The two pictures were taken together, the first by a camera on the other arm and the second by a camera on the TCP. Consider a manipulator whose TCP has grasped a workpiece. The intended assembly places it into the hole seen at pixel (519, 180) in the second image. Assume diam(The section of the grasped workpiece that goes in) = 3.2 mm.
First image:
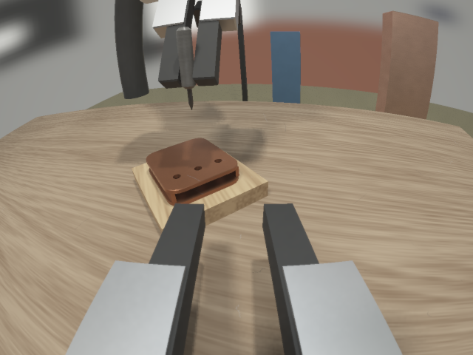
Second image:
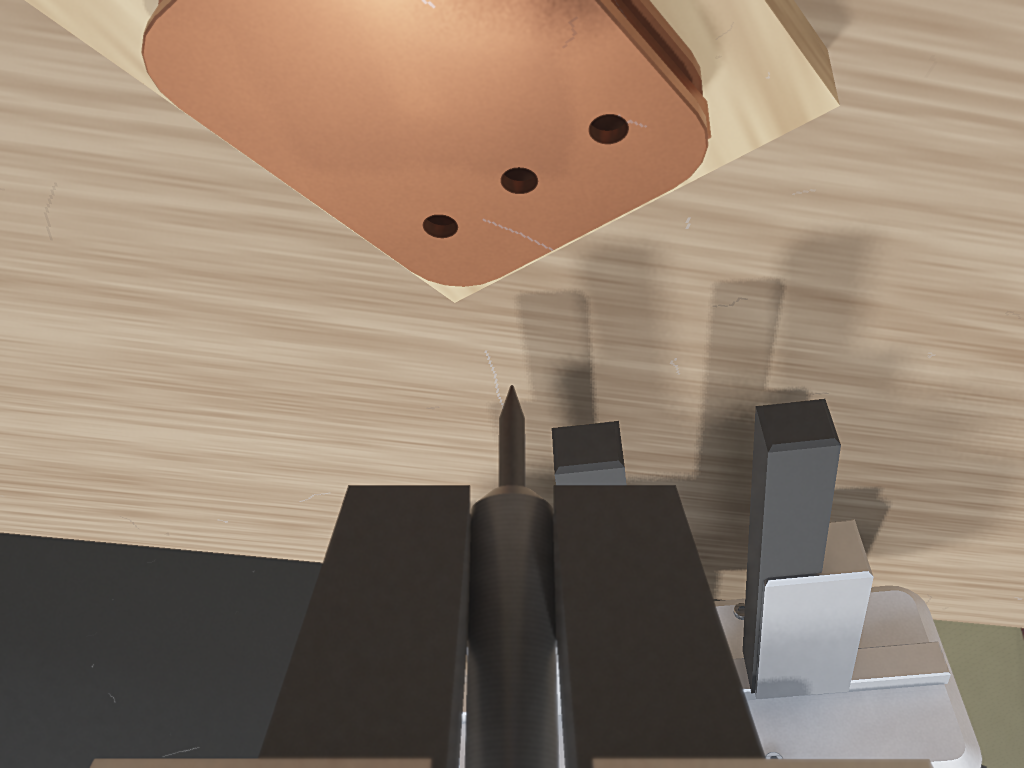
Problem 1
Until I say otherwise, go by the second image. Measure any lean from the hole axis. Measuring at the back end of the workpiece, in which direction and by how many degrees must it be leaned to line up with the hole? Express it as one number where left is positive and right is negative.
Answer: +2°
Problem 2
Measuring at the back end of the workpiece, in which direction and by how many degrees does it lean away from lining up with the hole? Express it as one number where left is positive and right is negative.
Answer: -2°
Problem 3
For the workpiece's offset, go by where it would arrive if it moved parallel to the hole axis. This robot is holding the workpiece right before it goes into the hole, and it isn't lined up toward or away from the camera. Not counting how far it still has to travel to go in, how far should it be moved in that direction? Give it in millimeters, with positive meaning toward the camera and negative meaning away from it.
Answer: -7 mm
